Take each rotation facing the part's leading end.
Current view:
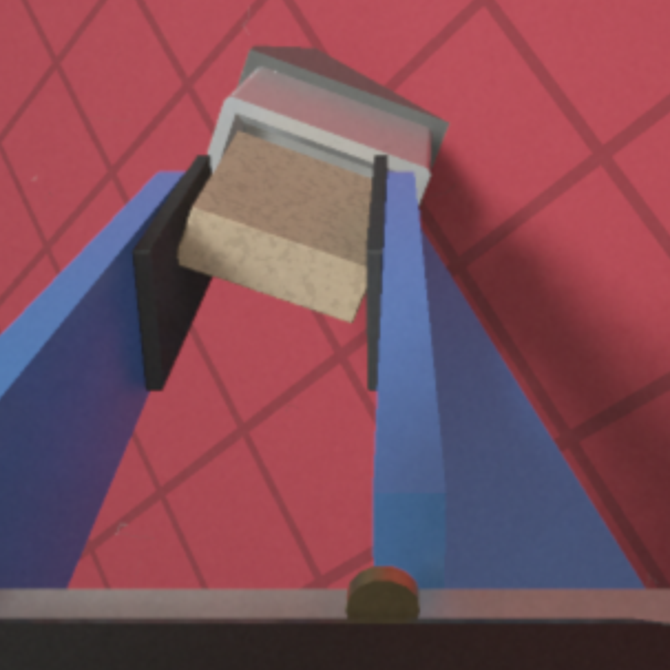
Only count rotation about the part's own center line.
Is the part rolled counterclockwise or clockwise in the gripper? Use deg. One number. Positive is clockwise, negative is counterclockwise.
-21
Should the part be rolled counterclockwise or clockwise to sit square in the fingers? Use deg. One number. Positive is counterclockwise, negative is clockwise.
-21
